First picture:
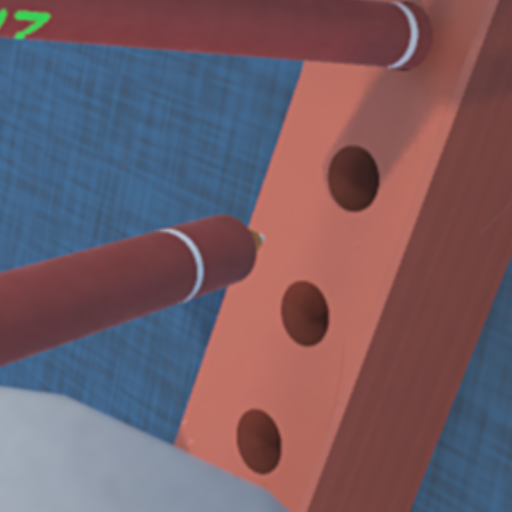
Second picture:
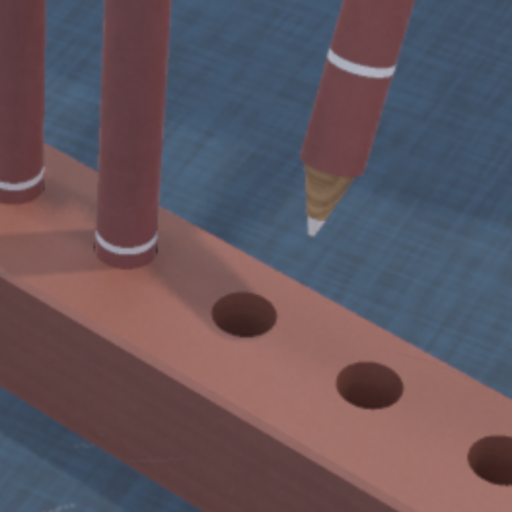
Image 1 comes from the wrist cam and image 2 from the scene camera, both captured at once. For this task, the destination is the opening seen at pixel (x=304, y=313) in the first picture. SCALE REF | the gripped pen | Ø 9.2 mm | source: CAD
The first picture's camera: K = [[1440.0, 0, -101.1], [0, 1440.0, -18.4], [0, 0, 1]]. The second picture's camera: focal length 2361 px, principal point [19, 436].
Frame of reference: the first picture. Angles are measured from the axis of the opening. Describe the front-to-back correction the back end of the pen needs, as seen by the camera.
Leaning away from the camera
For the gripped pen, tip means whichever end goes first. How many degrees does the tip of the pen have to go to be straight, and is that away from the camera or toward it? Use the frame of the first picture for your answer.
18.9°, toward the camera
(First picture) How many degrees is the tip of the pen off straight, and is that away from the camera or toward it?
18.9°, away from the camera
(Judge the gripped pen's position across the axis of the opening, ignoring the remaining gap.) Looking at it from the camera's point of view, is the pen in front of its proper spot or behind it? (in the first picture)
front
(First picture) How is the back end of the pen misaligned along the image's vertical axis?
Tilted down
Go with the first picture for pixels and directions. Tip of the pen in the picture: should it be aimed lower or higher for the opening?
lower
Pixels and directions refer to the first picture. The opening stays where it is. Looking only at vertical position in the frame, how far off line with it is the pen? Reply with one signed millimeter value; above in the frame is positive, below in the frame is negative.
+11 mm
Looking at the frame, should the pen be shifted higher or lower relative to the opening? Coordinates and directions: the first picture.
Lower
